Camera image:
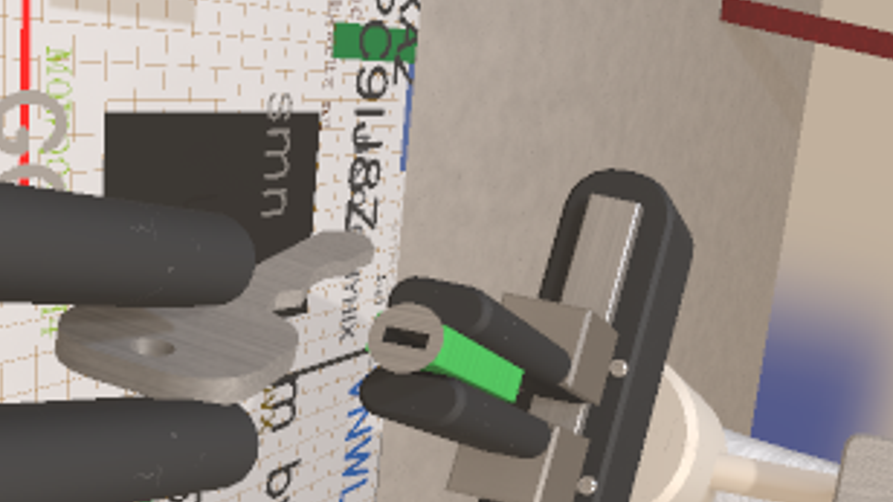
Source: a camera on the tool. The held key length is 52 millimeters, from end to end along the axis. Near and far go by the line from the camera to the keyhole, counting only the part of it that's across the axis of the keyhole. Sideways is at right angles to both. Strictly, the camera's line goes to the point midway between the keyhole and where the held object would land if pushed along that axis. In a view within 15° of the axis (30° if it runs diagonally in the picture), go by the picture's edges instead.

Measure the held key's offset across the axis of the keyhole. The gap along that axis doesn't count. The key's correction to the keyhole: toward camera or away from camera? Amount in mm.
Away from camera, 8.3 mm.

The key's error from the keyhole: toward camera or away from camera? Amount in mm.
Toward camera, 8.3 mm.

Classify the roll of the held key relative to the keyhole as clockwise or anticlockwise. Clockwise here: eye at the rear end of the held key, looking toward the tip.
clockwise

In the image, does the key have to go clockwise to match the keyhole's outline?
No.

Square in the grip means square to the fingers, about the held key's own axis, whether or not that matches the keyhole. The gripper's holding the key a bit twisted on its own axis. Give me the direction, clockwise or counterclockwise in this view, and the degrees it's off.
Clockwise, 22°

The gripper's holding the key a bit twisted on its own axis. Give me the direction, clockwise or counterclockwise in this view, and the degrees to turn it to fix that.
Counterclockwise, 22°

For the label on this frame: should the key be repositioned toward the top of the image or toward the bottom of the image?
Bottom

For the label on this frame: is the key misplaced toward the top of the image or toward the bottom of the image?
Top

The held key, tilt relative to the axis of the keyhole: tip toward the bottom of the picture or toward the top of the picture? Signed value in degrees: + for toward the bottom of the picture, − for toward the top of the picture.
-30

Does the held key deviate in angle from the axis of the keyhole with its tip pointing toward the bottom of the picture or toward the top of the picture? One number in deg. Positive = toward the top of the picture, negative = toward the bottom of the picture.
+30

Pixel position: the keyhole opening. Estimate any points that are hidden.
(406, 337)

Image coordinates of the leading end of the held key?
(359, 241)

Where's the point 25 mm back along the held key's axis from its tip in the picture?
(264, 295)

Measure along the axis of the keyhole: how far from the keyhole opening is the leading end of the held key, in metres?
0.0483 m

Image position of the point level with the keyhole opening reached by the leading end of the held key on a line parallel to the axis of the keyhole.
(475, 316)

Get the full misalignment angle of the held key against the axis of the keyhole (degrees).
33
